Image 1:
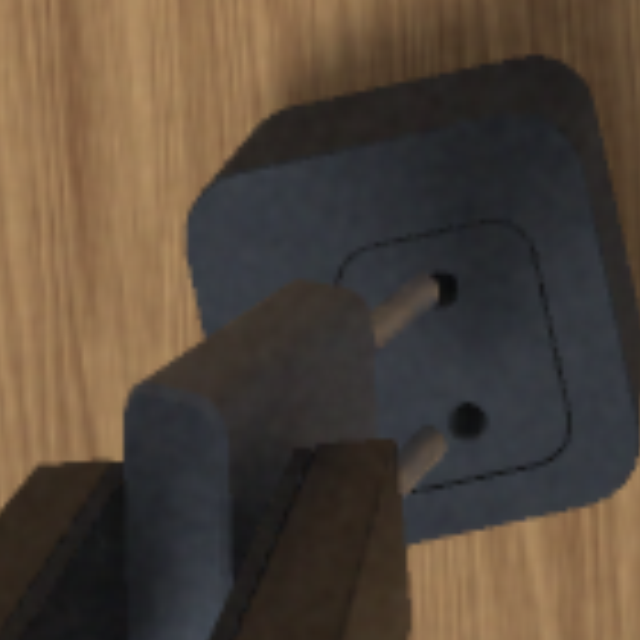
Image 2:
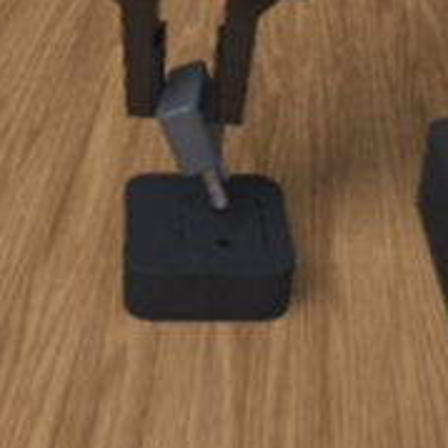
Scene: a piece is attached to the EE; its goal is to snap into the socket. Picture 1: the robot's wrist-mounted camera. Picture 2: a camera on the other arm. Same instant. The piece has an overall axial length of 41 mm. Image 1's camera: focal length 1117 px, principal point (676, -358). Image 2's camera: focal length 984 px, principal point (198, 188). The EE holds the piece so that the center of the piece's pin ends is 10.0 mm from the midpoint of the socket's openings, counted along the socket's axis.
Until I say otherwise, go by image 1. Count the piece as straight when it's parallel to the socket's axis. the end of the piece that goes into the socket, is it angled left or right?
right
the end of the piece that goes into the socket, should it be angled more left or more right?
left
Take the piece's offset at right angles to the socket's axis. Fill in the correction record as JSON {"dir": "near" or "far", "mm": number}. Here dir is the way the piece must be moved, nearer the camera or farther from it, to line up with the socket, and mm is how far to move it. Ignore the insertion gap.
{"dir": "far", "mm": 4.9}
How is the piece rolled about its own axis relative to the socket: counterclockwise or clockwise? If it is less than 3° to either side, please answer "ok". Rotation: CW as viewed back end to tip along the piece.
Clockwise
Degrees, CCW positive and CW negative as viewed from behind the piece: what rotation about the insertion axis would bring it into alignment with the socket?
8°
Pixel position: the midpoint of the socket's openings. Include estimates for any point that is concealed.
(453, 355)
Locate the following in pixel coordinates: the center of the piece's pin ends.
(430, 363)
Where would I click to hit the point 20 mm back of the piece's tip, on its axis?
(324, 459)
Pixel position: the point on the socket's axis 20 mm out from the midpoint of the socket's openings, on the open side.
(422, 461)
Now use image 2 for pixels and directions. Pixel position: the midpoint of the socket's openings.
(222, 225)
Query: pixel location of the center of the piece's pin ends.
(223, 191)
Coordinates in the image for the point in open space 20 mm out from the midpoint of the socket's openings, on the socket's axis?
(226, 176)
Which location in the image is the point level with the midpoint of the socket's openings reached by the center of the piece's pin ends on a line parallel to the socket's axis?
(221, 215)
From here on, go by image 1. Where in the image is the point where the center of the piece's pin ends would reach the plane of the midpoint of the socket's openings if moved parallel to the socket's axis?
(445, 317)
